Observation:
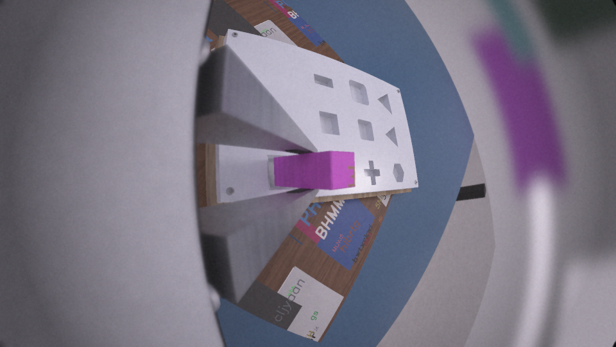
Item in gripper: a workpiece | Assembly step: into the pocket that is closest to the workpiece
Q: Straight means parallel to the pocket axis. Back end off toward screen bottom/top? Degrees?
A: Toward screen bottom, 11°
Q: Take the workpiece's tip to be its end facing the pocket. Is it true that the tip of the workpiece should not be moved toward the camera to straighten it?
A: Yes
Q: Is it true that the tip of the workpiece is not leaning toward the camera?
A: No
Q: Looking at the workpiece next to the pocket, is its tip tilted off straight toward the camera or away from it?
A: Its tip is tilted off toward the camera.
